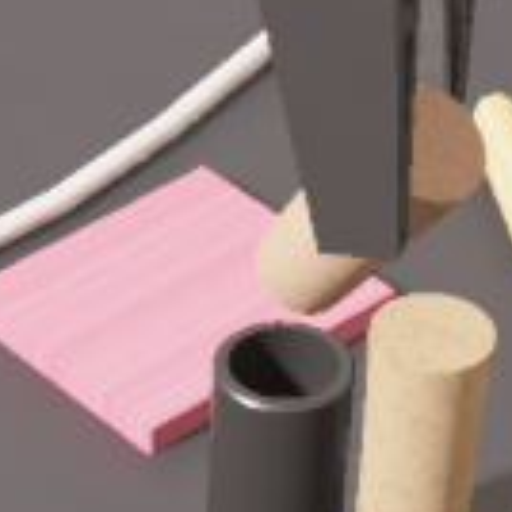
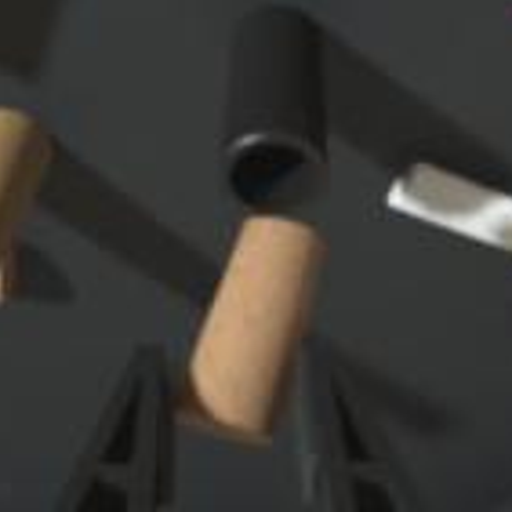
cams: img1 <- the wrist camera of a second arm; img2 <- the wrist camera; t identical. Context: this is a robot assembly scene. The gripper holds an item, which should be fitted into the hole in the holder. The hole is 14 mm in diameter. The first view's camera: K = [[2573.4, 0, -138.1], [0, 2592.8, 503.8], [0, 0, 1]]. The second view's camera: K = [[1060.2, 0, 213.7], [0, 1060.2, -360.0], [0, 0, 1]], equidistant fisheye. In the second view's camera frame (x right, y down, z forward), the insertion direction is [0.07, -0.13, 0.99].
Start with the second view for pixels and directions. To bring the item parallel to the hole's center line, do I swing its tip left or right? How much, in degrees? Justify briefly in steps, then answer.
Tip at (284,234)
30 mm back along its center line: (226,416)
If it were straight, that would be at (281,375)
The difference has a component of 55.5 px left
At about 7.63 px/mm, that's 55.5 / 7.63 = 7.3 mm
Its rear end leans asin(7.3 / 30) = 14° that way, so its tip points right
Final answer: Left, 14°
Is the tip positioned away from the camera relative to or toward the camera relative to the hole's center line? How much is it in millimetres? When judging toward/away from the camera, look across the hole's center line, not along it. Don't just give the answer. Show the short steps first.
The second view: tip at (284,234), hole at (273,178)
The first view: tip at (301,269), hole at (283,362)
Let g be the gap along the axis, d the offset away from the second view's camera, and s the offset to the right in the second view
s ≈ 2.0 mm
In the second view it looks 8.7 mm out along the axis: 0.6 g + 0.8 d - 0.01 s = 8.7
In the first view it looks 11.4 mm out along the axis: 0.77 g - 0.16 d + 0.61 s = 11.4
Solving: g = 13.4 mm, d = 0.9 mm
Final answer: Away, 0.9 mm
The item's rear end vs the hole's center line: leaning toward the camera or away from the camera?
Away
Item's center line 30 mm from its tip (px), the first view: (419,151)
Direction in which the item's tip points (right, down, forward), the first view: [-0.29, 0.36, 0.89]
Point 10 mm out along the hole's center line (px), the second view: (271,216)
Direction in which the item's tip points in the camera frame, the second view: [0.29, -0.59, 0.75]
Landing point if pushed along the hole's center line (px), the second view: (285,183)
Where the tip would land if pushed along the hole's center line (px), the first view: (295,355)
